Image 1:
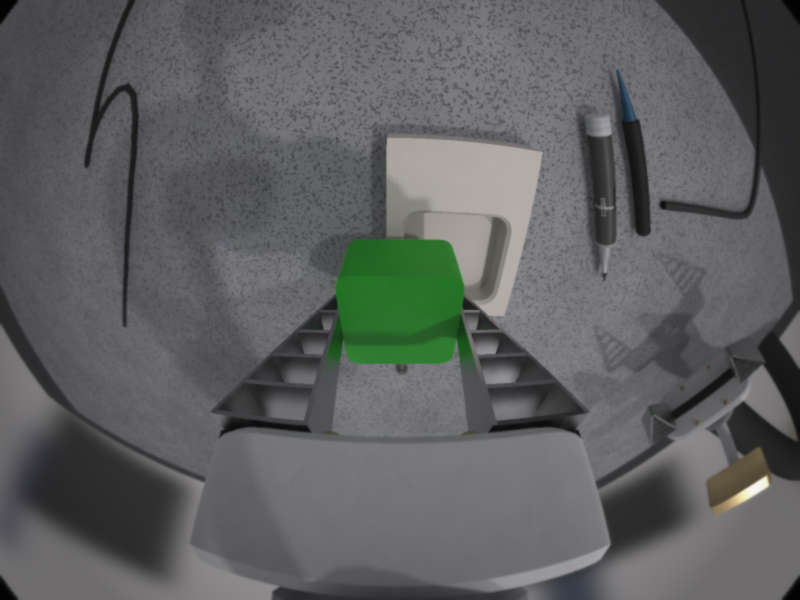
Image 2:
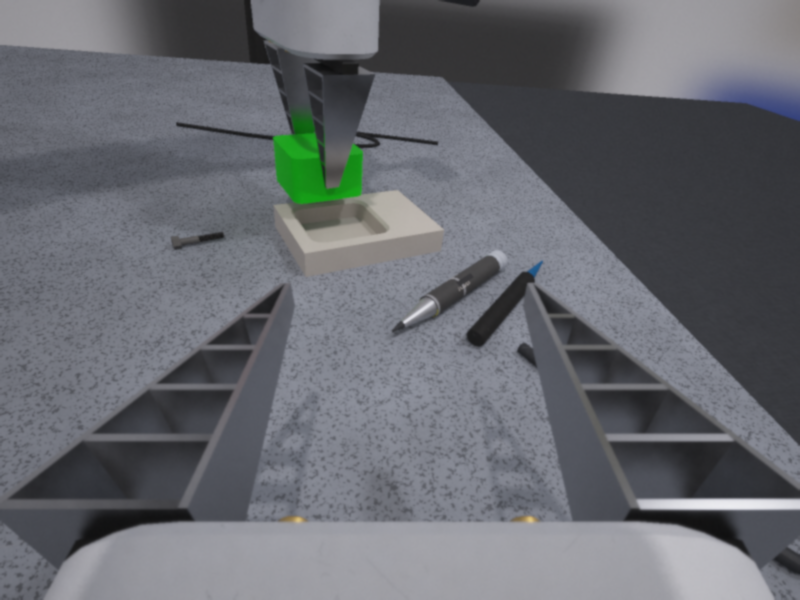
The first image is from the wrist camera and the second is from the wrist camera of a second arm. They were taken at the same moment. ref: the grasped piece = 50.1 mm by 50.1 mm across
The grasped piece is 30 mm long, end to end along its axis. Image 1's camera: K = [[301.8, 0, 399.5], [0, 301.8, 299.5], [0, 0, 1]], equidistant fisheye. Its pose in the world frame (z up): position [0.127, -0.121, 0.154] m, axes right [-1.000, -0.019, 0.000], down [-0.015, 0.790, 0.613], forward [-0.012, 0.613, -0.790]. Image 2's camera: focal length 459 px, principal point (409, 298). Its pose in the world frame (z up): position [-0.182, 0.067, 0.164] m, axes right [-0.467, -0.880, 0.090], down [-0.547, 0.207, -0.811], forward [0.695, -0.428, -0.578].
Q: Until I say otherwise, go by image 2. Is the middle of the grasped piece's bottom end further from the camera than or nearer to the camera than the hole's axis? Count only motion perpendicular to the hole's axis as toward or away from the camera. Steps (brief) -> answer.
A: Image 2: leading end at (318, 186), hole at (339, 219)
Image 1: leading end at (399, 284), hole at (453, 262)
Let g be the gap along the axis, d the offset away from image 2's camera, and s the offset to the right in image 2
s ≈ -14.7 mm
In image 2 it looks 22.9 mm out along the axis: 0.9 g + 0.44 d + 0.01 s = 22.9
In image 1 it looks 3.0 mm out along the axis: 0.53 g - 0.55 d - 0.65 s = 3.0
Solving: g = 13.4 mm, d = 24.9 mm
So: further
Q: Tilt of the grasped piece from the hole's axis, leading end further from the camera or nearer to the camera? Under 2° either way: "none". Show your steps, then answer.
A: If it were straight, the grasped piece would be seen about 68° from end-on
It's seen about 68° from end-on
Its tail end leans 68 - 68 = 0°
So: none
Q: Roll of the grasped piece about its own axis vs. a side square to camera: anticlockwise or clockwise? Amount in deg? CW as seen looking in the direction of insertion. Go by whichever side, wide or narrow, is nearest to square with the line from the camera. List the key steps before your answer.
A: Across its leading end, its midline runs from (284, 190) to (350, 182)
Square to the camera, that would run from (283, 185) to (353, 187)
So it's rolled about 19° anticlockwise
So: anticlockwise, 19°
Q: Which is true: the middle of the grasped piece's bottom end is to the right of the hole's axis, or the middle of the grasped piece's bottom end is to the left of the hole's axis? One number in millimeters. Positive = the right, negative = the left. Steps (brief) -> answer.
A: Leading end at (318, 186), hole at (339, 219)
Gap along the axis ≈ 13.5 mm
Pushed straight in, it lands at (319, 203)
Its miss has a component of 20.6 px to the left
Scale that way ≈ 1.4 px/mm
Offset = 20.6 / 1.4 = 14.7 mm
So: -14.7
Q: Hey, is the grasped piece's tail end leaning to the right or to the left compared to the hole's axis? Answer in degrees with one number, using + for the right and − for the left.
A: 0
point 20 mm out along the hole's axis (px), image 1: (459, 284)
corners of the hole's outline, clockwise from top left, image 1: (404, 213), (510, 219), (491, 302), (402, 301)
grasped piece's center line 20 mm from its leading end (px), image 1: (399, 310)
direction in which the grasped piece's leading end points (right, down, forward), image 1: [0.00, -0.61, 0.79]
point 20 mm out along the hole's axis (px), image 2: (340, 192)
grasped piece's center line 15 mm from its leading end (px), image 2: (318, 166)
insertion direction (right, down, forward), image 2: [-0.09, 0.81, 0.58]
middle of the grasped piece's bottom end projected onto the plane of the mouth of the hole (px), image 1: (399, 270)
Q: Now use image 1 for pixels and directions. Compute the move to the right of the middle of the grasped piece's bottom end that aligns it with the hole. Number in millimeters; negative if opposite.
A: 29.0
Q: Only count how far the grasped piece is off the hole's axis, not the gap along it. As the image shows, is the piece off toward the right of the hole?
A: No
